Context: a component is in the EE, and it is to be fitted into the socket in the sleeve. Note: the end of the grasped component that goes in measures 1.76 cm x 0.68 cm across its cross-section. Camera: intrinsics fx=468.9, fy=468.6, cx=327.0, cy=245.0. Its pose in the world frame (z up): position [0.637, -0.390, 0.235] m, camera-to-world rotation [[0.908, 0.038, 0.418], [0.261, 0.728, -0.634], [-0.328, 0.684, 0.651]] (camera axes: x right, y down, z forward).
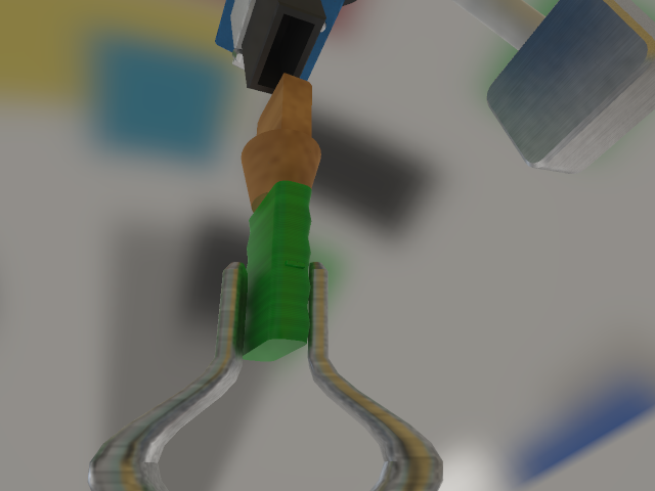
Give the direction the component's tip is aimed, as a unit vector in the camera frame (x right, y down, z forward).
[0.00, -0.90, 0.43]

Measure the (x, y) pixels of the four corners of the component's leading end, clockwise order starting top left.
[284, 72], [309, 81], [283, 123], [260, 115]

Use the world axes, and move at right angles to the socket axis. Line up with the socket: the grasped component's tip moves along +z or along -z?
-z

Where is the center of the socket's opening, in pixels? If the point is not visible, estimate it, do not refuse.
[284, 55]

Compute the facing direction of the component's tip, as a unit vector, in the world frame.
[0.14, -0.93, -0.34]

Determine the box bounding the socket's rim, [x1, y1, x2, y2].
[257, 13, 315, 91]

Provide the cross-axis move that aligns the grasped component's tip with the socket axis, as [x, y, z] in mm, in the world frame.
[-2.2, 1.2, -9.3]

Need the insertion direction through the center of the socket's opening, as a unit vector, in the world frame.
[0.04, -0.99, -0.14]

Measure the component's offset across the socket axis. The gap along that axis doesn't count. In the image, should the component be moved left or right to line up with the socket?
Right

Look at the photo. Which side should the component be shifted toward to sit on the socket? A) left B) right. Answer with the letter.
B

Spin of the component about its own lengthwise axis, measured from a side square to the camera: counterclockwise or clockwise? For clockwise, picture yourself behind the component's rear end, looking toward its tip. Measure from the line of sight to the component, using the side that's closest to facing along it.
Clockwise

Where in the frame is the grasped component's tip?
[283, 99]

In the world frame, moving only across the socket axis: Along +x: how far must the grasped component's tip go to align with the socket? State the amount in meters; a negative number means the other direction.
-0.0022

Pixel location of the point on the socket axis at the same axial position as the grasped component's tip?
[286, 63]

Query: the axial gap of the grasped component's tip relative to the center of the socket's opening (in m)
0.0029 m

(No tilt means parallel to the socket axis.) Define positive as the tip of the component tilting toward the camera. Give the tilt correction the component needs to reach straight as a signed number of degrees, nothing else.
-8

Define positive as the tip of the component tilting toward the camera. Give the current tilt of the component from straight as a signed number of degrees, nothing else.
8

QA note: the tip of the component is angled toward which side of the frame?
Right

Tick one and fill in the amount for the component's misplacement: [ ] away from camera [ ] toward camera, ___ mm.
Away from camera, 9.4 mm

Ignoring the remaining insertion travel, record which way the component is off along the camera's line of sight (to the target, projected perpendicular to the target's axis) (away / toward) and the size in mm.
Away, 9.4 mm

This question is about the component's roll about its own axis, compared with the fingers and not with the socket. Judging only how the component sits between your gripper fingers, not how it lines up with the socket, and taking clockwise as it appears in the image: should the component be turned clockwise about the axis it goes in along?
No

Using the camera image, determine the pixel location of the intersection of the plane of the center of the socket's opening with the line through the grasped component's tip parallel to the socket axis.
[282, 91]

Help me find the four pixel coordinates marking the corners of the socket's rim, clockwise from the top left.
[283, 13], [315, 24], [285, 91], [257, 84]

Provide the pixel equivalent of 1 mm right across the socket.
4.4
